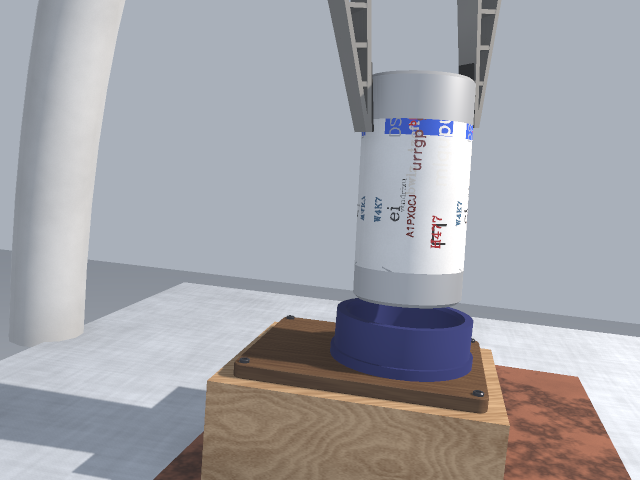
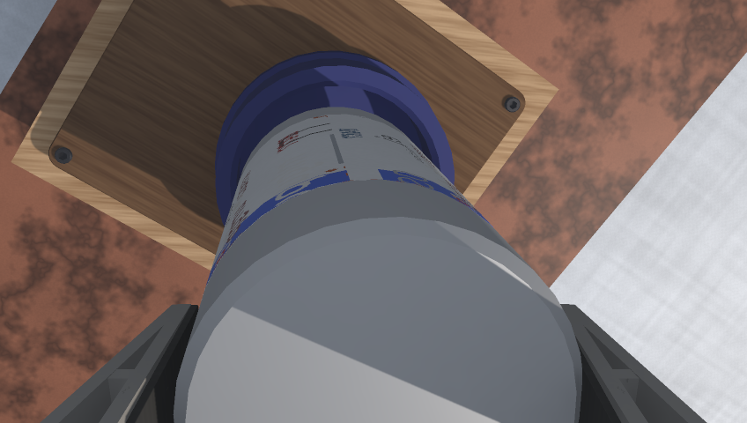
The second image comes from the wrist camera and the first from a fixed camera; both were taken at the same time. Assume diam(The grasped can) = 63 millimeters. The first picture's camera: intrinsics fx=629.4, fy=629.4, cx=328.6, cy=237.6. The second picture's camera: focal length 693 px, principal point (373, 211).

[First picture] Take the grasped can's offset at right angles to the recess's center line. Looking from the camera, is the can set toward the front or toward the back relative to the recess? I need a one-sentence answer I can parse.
It is set toward the front.
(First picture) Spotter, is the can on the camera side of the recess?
Yes
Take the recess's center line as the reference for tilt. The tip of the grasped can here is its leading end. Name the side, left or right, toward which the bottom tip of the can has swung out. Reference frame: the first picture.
right
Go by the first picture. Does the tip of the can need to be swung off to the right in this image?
No.
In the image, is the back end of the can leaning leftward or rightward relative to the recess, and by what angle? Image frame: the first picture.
Leftward, 2°
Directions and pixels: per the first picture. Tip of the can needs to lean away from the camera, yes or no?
Yes
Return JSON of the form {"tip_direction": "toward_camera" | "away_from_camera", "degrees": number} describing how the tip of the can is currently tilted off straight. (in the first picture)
{"tip_direction": "toward_camera", "degrees": 2}
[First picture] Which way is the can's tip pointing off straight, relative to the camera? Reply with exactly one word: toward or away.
toward
